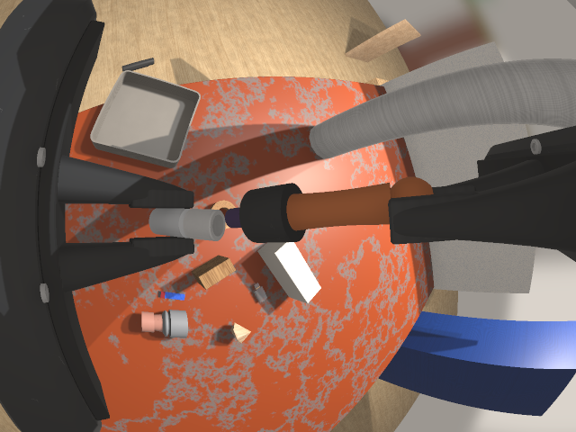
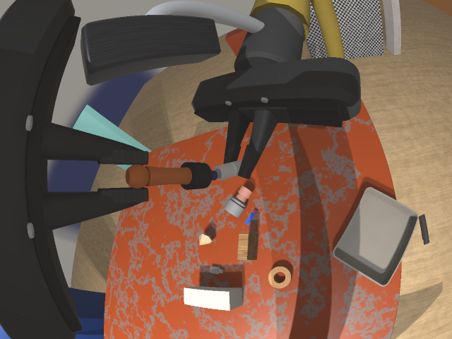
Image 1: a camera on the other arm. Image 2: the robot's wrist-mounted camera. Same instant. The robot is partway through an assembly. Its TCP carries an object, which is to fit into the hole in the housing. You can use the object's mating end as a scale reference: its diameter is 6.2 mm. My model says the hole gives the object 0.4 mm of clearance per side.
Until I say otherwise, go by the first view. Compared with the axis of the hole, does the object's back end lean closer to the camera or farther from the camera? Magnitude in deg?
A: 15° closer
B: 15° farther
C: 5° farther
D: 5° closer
A
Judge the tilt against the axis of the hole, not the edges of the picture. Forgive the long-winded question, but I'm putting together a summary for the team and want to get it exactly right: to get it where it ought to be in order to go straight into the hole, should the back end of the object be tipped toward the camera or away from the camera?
Away
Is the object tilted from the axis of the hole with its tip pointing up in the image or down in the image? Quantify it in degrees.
6° down
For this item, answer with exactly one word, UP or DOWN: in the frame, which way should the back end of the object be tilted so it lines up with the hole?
DOWN
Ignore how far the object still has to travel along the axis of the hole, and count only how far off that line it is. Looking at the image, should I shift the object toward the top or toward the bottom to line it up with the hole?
Shift it toward the bottom of the image.
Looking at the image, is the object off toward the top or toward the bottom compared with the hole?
It's off toward the top of the image.
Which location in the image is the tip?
[231, 218]
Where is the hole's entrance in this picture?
[218, 225]
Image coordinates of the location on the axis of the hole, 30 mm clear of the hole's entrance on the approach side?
[311, 231]
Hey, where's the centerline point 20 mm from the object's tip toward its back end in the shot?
[288, 213]
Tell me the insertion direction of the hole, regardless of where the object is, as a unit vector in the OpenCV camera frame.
[-0.97, -0.04, 0.24]
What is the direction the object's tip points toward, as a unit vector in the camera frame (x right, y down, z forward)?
[-0.88, 0.08, 0.47]
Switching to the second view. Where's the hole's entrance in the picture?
[217, 173]
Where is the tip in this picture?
[214, 175]
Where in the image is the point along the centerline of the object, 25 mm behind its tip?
[182, 175]
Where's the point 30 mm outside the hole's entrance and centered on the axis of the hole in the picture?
[177, 185]
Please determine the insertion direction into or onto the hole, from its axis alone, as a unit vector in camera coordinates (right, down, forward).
[0.74, -0.21, 0.64]
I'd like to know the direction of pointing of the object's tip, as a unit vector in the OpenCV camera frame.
[0.64, 0.01, 0.77]
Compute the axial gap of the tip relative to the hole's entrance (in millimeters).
5.0
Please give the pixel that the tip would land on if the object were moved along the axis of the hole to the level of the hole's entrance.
[220, 173]
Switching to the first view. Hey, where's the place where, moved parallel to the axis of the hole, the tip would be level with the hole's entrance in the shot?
[217, 217]
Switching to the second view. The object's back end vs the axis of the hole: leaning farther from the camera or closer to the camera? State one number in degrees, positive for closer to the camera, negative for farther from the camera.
+12
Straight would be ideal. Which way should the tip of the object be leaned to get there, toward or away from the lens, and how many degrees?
Toward the lens, 12°
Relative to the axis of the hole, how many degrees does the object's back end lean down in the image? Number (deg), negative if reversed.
-11
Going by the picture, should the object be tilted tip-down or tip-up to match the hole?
tip-up
